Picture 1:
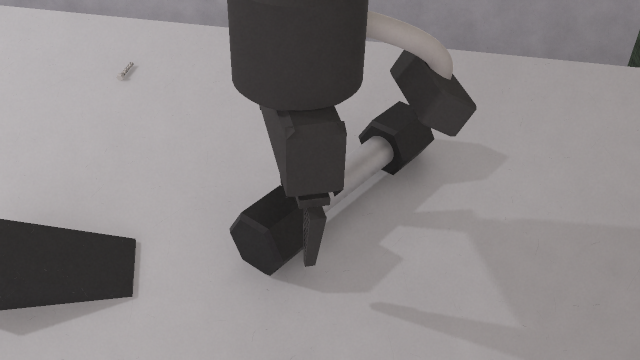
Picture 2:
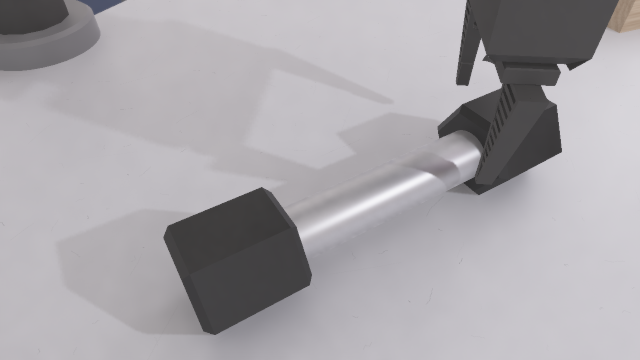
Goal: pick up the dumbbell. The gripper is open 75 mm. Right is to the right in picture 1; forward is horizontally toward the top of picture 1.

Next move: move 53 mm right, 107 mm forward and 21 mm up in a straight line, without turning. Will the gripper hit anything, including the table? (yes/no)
no
